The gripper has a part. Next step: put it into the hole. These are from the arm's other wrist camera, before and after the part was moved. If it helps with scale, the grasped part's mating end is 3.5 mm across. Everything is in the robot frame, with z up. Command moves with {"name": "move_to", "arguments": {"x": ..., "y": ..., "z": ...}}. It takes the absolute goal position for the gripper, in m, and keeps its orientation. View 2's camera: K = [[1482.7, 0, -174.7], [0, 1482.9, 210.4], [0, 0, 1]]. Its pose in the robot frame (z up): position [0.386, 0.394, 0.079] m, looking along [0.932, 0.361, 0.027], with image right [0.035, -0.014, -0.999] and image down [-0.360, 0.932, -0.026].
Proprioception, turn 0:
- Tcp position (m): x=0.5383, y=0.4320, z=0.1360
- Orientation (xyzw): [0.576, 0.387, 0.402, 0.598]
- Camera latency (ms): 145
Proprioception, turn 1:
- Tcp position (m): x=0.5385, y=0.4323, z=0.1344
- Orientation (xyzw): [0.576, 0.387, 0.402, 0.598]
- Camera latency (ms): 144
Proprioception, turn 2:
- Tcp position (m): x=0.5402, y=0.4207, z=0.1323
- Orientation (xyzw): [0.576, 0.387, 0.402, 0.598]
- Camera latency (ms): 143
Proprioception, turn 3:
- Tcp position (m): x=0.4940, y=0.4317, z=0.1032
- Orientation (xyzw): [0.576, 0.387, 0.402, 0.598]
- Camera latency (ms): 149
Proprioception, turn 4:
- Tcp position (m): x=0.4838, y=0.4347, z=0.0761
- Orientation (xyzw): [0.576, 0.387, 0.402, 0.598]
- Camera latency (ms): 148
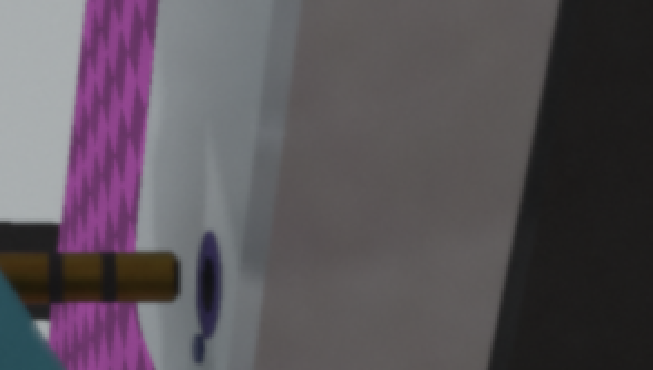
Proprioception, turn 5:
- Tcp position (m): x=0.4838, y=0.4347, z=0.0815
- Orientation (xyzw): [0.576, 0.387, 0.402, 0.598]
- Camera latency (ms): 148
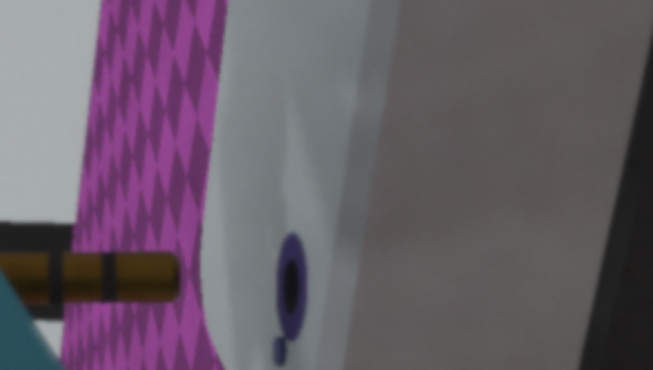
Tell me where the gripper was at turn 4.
x=0.4838, y=0.4347, z=0.0761
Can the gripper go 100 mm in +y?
{"name": "move_to", "arguments": {"x": 0.4838, "y": 0.5347, "z": 0.0815}}
